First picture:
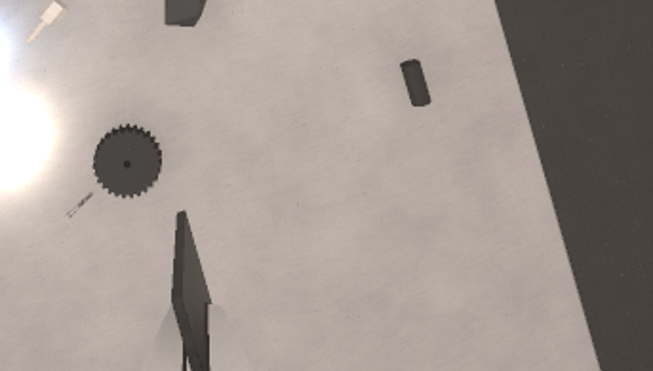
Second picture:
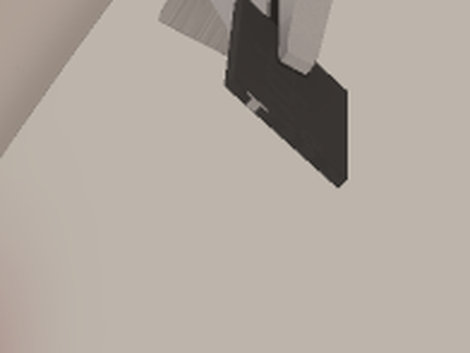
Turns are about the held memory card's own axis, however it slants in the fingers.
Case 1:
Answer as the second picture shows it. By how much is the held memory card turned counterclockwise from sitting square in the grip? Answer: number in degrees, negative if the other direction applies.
-16

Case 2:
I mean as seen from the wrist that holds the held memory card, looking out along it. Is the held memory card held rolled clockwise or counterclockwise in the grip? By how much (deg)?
16 deg counterclockwise

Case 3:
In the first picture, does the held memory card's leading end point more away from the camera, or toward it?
Away

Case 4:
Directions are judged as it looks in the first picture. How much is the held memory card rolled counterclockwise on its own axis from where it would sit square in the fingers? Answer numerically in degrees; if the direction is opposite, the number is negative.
16

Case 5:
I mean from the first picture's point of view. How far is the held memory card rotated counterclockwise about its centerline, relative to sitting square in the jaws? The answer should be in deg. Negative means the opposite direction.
16
